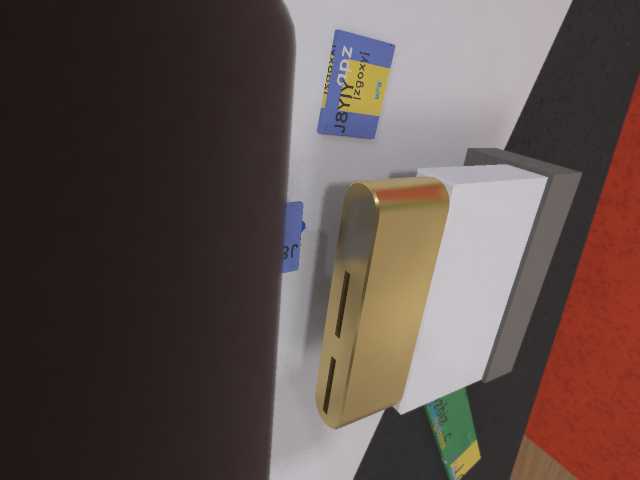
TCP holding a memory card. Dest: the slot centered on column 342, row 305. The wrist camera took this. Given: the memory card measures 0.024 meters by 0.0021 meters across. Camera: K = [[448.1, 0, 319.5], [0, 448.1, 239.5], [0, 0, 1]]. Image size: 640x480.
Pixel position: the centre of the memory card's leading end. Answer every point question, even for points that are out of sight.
[299, 236]
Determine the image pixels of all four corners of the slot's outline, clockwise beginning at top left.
[345, 270], [350, 274], [339, 339], [334, 334]
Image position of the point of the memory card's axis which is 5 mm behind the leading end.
[286, 238]
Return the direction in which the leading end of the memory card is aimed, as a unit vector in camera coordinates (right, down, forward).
[0.84, -0.15, 0.52]
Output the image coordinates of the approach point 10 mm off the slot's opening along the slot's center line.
[316, 311]
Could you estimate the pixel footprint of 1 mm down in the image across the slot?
3.1
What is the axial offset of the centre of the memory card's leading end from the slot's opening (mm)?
9.1 mm
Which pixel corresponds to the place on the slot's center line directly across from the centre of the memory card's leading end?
[319, 311]
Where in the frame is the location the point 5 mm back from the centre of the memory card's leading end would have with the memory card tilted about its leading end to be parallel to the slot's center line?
[286, 238]
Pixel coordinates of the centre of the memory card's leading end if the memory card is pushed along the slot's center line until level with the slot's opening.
[322, 233]
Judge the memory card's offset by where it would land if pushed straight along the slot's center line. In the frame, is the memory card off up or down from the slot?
up
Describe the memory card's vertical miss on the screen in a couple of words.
Too far up
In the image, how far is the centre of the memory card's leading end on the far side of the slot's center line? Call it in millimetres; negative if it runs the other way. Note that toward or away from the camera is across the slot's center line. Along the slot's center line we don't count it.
+3.6
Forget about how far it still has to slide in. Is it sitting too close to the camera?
No
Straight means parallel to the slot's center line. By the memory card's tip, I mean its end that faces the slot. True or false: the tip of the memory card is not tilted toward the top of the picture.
False
